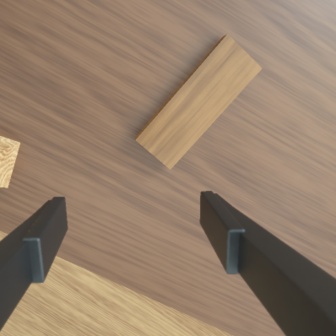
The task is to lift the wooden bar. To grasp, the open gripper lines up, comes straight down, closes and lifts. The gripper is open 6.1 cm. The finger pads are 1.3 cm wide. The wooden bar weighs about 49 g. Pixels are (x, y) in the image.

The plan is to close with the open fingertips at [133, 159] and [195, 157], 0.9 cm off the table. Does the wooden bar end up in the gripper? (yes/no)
no
